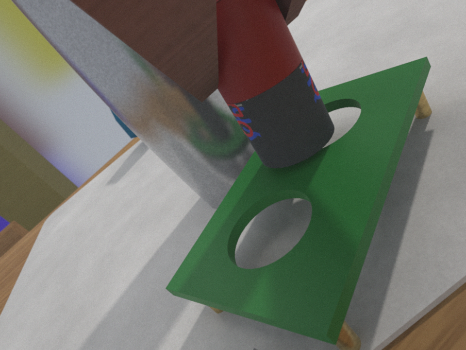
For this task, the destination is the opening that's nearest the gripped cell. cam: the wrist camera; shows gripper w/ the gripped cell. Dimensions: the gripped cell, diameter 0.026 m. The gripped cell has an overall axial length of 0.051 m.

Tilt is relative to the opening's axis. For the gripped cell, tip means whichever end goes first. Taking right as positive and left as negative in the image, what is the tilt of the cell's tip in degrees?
-5.5°

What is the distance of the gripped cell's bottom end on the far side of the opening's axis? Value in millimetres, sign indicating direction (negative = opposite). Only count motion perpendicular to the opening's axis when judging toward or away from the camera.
-4

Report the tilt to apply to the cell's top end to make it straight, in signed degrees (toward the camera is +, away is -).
+1.9°

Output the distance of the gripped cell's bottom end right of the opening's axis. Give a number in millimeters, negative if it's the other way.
-10
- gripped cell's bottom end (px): [296, 143]
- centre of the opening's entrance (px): [321, 125]
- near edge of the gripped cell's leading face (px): [306, 160]
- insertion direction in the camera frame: [0.58, 0.69, 0.43]
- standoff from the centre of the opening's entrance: 1 mm
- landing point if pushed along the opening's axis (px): [298, 146]
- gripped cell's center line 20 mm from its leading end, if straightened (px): [263, 95]
